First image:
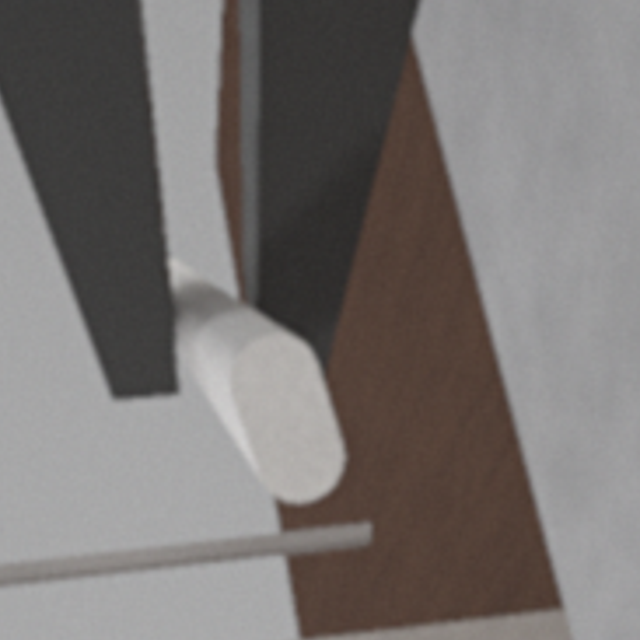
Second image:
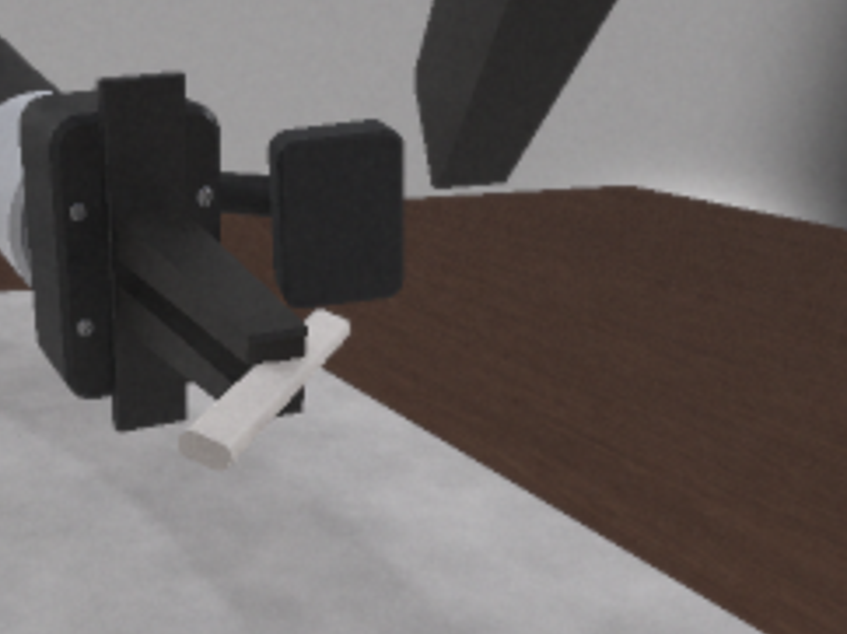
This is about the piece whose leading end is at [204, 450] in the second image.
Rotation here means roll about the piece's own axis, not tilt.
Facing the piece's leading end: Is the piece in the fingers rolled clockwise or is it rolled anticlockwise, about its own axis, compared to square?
clockwise
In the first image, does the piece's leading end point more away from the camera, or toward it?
away
